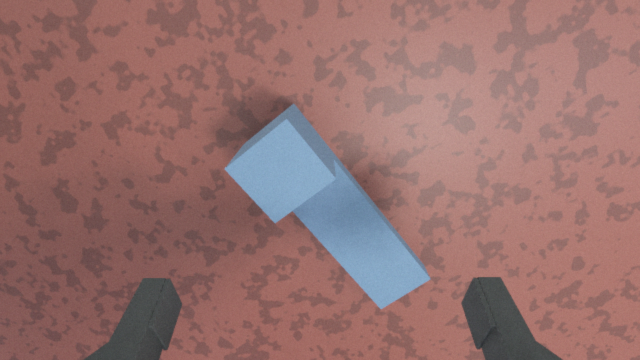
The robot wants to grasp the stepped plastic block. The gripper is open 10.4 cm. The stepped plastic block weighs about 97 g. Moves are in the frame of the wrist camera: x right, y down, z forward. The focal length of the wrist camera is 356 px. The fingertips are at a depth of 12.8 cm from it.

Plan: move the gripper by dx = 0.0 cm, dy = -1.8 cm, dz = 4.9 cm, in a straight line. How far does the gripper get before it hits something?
All the way
